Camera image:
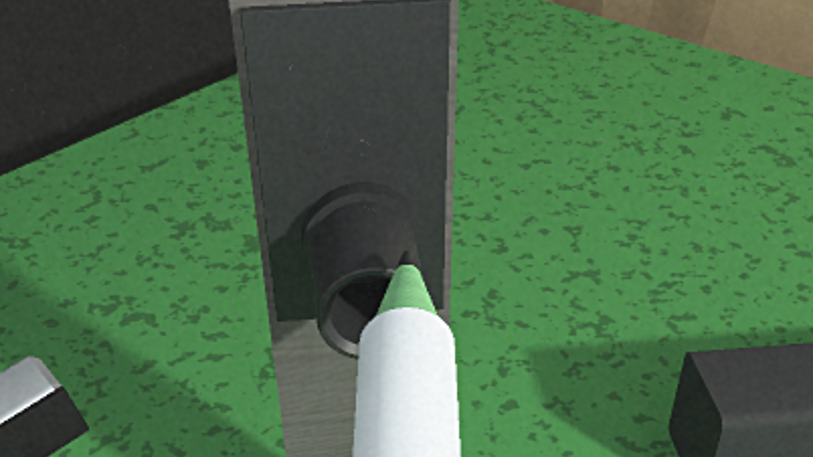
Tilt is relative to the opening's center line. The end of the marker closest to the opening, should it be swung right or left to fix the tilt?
It should be swung left.

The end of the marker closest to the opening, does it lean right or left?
It leans right.

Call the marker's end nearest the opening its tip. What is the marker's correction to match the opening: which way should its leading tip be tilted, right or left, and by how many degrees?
Left, 6 degrees

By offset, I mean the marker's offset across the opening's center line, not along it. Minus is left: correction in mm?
-8.4 mm

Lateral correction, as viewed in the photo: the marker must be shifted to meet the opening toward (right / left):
Left

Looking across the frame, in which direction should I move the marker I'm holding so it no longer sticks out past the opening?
To the left.

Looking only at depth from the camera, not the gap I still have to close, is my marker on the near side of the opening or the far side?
It's on the near side.

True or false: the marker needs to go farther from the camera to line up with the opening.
True

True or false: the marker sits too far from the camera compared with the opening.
False
